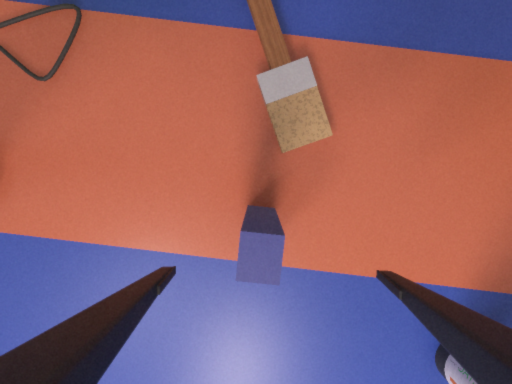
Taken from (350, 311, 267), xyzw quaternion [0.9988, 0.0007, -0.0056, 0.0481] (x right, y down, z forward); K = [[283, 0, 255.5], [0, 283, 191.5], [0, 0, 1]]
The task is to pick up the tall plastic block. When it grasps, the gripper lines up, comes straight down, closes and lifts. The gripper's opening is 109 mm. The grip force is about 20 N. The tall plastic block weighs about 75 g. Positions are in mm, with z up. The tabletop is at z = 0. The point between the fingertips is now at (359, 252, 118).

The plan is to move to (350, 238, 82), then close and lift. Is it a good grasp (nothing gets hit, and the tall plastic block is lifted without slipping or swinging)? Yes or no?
No
